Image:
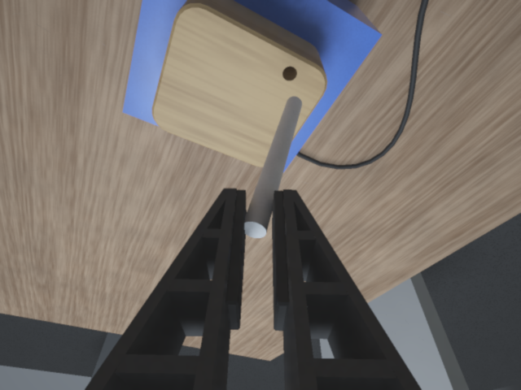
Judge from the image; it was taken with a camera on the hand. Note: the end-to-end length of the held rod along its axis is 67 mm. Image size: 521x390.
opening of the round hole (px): (289, 73)
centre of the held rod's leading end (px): (294, 103)
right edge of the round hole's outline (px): (297, 72)
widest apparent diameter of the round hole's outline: 15 px
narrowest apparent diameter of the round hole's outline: 14 px
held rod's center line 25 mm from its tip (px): (283, 137)
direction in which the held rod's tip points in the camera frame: [0.23, -0.69, 0.68]
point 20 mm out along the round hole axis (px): (292, 93)
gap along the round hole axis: 25.0 mm
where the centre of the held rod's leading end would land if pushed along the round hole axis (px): (290, 78)
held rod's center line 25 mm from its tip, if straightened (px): (299, 138)
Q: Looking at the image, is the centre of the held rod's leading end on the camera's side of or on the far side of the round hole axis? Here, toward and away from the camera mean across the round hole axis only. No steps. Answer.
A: far side
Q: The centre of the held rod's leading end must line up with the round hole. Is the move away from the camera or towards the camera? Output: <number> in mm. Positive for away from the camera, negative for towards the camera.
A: -2.1
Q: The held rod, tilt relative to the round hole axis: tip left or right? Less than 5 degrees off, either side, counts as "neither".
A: right
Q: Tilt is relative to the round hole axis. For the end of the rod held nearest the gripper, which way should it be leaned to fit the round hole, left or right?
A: right
